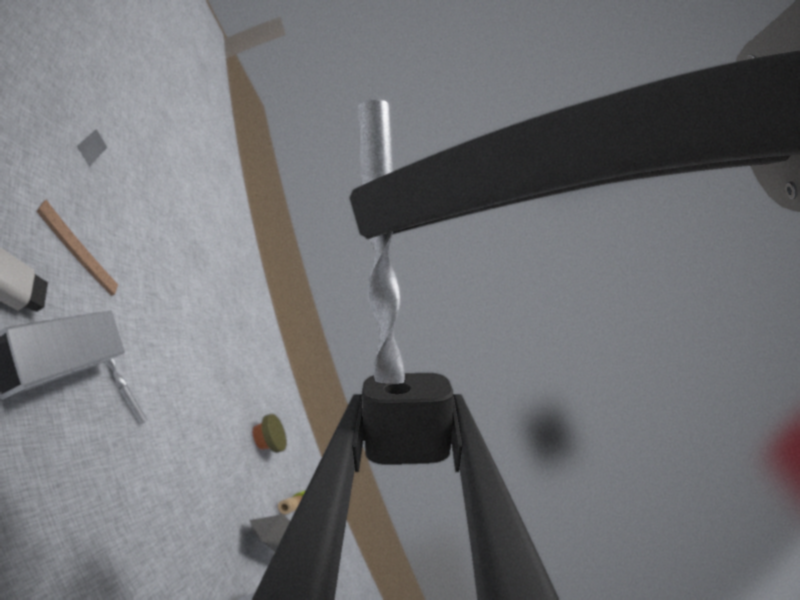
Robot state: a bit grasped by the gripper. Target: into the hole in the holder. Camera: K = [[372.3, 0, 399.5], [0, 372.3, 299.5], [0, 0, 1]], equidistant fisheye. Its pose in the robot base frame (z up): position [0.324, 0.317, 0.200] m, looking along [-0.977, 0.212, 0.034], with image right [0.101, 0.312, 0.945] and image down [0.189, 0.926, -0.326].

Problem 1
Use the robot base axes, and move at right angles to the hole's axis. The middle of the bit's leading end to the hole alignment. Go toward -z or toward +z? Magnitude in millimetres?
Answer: 3.6 mm +z

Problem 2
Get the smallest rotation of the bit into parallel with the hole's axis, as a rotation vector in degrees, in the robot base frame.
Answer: [-2, 1, 5]

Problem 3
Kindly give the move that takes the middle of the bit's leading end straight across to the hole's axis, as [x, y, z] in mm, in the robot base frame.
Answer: [-21.2, 1.1, 3.6]

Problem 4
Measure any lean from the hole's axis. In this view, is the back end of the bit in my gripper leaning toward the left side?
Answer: Yes

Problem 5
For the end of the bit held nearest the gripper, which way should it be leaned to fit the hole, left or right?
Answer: right

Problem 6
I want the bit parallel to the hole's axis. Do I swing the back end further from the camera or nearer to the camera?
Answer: nearer

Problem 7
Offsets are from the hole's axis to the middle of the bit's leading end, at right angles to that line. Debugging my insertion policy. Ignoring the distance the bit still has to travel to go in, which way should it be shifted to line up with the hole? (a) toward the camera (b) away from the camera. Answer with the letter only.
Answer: b

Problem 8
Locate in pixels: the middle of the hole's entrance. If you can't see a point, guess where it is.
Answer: (397, 388)

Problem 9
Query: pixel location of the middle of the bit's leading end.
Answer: (389, 381)

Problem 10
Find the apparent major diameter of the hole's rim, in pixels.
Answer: 26

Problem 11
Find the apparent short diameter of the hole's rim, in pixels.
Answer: 11

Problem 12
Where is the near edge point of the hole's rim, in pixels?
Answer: (397, 393)

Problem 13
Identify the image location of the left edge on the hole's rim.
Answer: (384, 388)

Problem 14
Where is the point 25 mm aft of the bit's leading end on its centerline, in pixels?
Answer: (382, 279)

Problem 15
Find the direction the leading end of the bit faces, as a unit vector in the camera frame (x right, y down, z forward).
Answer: [0.06, 0.99, 0.11]

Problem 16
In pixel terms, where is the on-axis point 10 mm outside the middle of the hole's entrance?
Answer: (396, 358)

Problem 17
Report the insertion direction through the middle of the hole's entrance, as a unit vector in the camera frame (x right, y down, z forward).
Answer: [0.01, 0.98, 0.19]

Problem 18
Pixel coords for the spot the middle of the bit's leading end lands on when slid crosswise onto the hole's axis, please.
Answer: (396, 352)

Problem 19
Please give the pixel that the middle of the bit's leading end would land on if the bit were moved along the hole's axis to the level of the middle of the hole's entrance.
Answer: (390, 422)
